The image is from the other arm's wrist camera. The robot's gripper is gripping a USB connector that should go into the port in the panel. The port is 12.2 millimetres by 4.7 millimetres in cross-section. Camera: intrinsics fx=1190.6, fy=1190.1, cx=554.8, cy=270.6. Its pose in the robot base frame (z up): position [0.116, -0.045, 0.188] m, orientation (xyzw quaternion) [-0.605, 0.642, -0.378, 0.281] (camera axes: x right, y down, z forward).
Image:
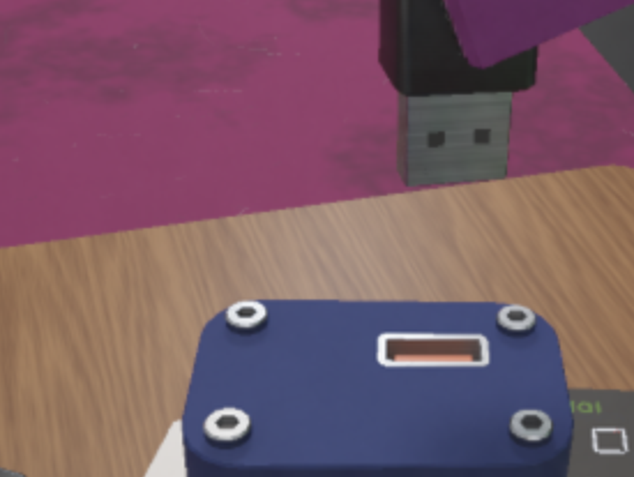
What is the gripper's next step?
Swing the USB connector's top 3° towards the camera, pivoting on its tip. Turn it 13° clockwise, as seen from its top. Move the USB connector 1 mm left. Then guide it straight in.
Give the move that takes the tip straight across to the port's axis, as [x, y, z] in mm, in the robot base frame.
[0.1, 1.0, 0.0]
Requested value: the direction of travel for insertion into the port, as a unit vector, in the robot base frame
[0.00, 0.00, -1.00]
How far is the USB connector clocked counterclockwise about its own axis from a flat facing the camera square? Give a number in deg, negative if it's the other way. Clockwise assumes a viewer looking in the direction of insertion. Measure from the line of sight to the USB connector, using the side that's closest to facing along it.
17
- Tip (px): (451, 175)
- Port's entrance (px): (433, 350)
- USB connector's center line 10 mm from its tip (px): (455, 94)
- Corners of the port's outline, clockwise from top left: (385, 338), (480, 339), (482, 362), (384, 361)
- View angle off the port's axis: 52°
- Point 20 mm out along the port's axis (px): (440, 216)
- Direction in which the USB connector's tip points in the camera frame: [-0.09, 0.86, 0.51]
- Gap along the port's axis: 26 mm
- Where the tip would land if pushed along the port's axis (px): (441, 350)
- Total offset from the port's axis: 1 mm
